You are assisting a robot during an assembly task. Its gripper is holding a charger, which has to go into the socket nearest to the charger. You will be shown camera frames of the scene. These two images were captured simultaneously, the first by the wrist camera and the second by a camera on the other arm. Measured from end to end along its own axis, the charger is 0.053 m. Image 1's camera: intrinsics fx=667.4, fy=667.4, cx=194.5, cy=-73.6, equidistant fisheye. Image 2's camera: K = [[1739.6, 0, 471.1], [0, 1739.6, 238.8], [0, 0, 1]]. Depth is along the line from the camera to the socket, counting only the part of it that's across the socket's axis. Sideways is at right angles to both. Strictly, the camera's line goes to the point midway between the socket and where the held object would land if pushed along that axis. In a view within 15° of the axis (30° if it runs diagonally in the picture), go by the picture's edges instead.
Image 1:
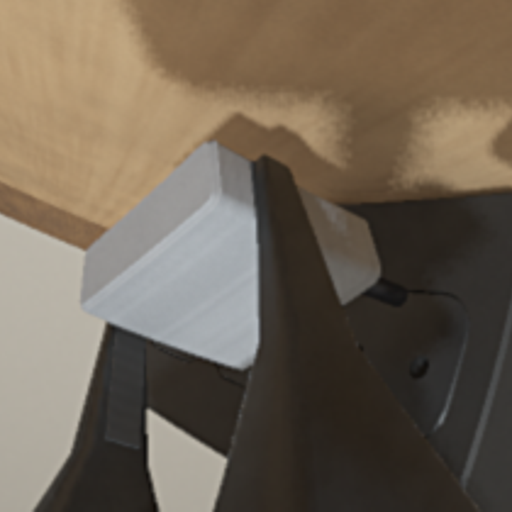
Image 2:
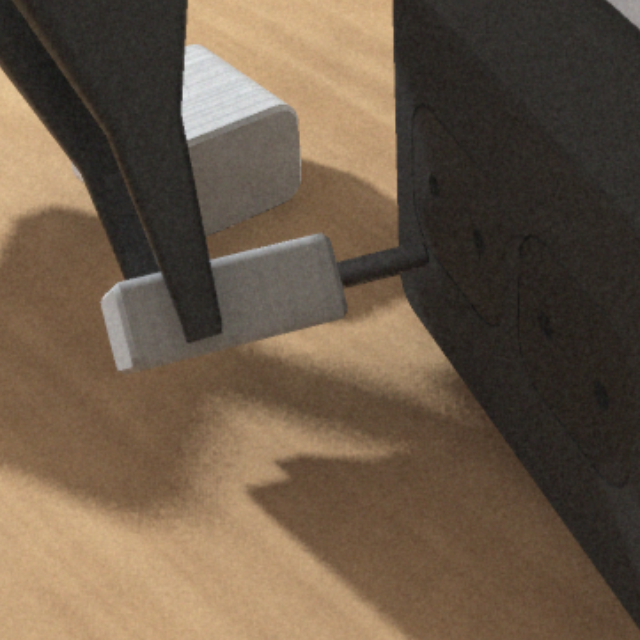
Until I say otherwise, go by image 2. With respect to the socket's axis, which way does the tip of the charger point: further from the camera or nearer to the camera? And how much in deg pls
nearer, 4°
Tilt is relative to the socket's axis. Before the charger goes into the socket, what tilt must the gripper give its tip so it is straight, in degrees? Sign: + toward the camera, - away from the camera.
-4°
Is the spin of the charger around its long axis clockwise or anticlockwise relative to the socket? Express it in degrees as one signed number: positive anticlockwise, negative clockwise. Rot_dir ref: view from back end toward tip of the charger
39
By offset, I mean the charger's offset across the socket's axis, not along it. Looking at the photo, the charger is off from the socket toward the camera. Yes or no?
No
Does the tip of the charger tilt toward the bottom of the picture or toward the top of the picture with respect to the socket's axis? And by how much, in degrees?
down, 1°
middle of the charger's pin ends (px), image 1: (364, 322)
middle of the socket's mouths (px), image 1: (385, 361)
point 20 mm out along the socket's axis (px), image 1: (311, 341)
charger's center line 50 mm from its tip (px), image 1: (154, 235)
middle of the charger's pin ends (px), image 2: (412, 257)
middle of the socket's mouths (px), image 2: (456, 214)
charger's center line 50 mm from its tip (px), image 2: (132, 328)
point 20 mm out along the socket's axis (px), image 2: (349, 242)
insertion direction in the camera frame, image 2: [0.91, -0.24, 0.34]
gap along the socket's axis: 8.5 mm
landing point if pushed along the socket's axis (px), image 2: (456, 246)
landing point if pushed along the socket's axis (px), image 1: (393, 330)
